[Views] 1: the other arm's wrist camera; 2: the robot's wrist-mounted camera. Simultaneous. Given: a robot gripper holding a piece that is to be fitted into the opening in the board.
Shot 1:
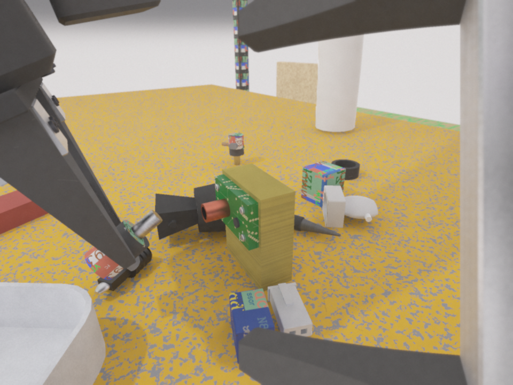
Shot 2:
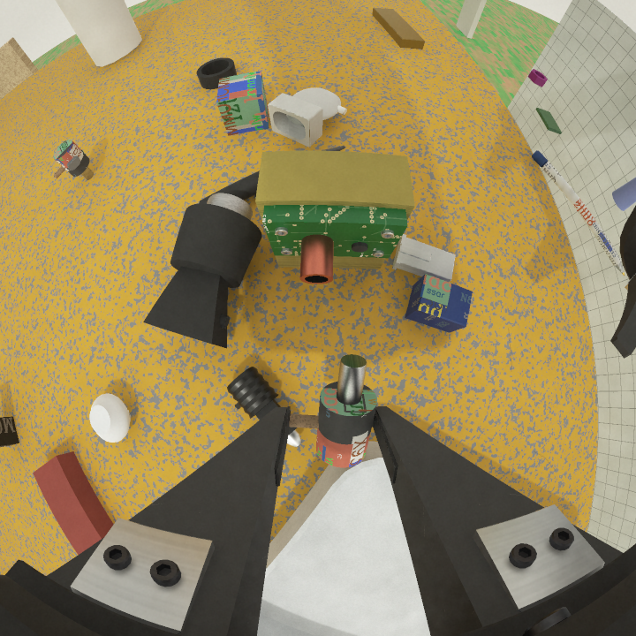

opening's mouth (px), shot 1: (204, 213)
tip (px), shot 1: (157, 215)
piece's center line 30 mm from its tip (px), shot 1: (110, 256)
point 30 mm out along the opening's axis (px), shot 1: (151, 226)
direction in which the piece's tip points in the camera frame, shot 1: [0.74, -0.66, 0.10]
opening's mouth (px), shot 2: (316, 279)
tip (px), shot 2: (353, 360)
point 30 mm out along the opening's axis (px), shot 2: (314, 368)
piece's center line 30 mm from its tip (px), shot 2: (343, 435)
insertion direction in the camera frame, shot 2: [0.02, -0.98, 0.18]
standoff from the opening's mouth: 28 mm
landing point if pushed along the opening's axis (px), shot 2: (353, 268)
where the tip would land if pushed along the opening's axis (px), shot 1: (209, 202)
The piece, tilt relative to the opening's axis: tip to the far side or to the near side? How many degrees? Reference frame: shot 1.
near side, 20°
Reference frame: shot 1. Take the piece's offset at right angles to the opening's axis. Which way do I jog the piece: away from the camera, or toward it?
away
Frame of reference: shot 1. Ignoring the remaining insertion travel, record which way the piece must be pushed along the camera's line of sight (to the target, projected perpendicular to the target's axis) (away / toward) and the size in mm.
Away, 16 mm
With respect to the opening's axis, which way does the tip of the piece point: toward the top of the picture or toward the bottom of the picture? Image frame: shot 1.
up
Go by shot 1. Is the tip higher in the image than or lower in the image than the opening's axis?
higher
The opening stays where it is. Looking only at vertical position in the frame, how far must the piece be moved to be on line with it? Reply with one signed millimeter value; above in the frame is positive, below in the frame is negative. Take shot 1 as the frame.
-5 mm
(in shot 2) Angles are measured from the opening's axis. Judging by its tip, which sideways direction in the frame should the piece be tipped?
Left
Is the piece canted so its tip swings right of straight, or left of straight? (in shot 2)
Right
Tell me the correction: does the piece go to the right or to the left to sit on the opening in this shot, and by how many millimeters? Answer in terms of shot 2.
To the left, 12 millimeters
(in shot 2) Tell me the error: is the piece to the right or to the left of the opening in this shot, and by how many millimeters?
To the right, 12 millimeters
